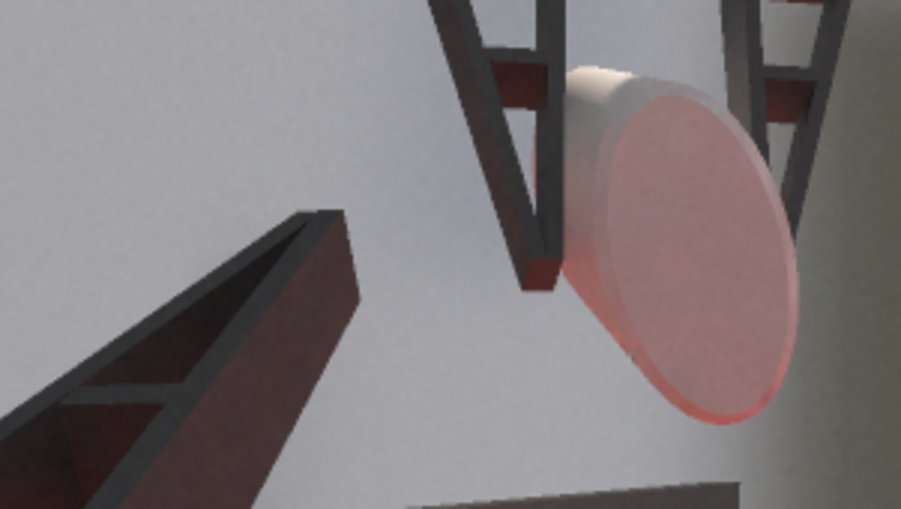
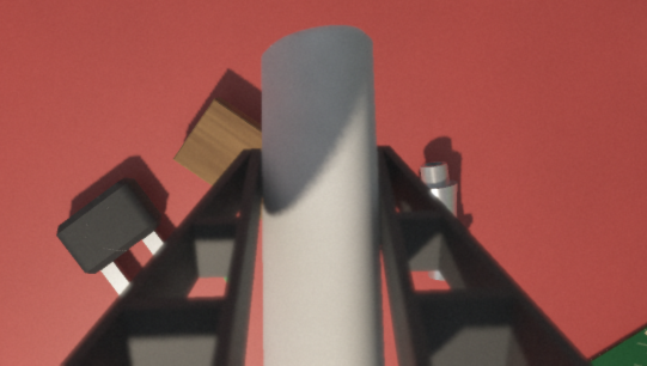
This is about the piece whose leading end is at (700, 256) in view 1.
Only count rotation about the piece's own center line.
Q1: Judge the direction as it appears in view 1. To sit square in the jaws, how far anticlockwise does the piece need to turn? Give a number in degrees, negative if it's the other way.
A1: -18

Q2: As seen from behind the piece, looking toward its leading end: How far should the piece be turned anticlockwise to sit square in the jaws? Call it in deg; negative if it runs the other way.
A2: 18

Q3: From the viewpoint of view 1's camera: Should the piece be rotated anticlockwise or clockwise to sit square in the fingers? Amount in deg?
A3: 18° clockwise
